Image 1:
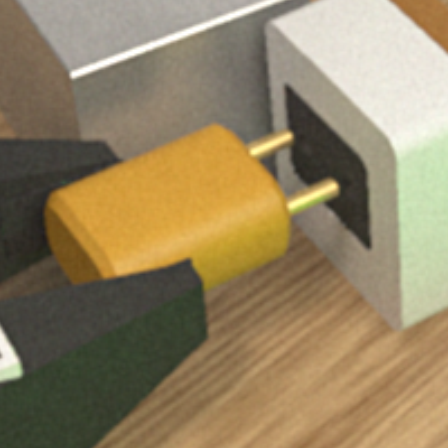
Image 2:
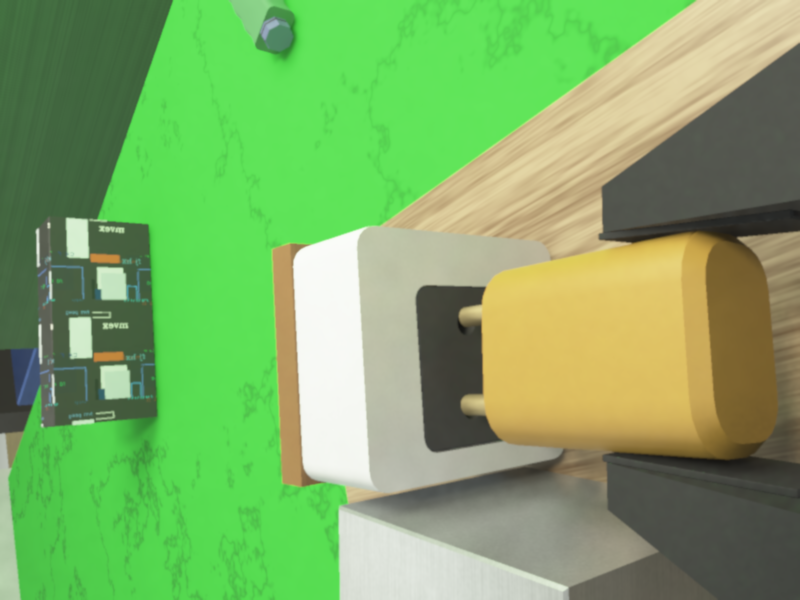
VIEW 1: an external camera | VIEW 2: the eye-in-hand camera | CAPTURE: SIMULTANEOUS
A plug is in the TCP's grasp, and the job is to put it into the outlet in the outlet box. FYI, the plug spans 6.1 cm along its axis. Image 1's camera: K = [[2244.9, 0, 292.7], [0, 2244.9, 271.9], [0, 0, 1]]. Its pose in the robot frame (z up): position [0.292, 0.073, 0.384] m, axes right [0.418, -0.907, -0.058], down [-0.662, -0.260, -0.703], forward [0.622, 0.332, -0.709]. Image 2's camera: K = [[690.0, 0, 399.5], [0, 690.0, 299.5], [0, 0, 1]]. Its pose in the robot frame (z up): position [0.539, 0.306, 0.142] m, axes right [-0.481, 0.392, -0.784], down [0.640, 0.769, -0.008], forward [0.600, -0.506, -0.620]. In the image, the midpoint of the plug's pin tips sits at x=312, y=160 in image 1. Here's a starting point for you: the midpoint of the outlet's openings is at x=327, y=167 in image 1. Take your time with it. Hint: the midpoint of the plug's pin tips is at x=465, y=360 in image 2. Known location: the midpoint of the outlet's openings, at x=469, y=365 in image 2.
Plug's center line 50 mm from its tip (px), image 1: x=121, y=245
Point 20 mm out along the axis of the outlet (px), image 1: x=253, y=201
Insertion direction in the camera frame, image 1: [0.85, -0.41, 0.34]
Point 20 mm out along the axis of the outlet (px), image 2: x=537, y=361
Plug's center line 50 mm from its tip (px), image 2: x=675, y=345
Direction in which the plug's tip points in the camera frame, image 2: [-0.59, 0.12, 0.80]
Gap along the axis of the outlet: 5 mm
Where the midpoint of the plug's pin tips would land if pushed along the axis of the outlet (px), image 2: x=451, y=361
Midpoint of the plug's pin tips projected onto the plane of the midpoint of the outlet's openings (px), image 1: x=328, y=153
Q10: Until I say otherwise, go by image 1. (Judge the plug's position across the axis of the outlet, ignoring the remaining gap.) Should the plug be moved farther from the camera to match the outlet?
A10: Yes
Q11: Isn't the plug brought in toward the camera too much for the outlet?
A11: Yes
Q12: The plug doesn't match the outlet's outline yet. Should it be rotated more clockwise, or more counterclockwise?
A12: It should be rotated more counterclockwise.
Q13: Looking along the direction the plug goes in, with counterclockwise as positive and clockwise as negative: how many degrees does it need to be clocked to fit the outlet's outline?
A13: 4.2°
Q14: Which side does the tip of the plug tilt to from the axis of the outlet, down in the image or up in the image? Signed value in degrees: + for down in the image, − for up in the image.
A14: +0.8
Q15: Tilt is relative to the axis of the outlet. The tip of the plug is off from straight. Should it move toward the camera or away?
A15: toward
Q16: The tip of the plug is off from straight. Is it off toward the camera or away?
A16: away
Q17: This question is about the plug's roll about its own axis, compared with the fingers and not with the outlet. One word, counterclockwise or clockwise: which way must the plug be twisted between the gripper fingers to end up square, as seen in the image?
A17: counterclockwise
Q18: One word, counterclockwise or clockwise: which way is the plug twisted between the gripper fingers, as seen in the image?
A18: clockwise
